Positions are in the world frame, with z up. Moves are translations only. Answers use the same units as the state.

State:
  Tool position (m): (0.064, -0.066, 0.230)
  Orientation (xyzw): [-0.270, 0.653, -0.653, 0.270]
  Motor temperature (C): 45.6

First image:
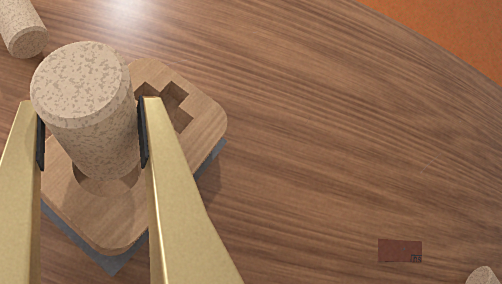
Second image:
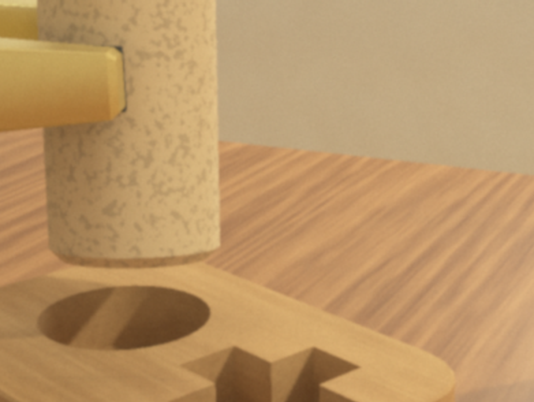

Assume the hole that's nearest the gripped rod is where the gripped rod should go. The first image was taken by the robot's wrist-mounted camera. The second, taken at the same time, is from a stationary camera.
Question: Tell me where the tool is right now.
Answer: (0.064, -0.066, 0.230)

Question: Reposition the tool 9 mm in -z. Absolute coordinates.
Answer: (0.064, -0.066, 0.221)
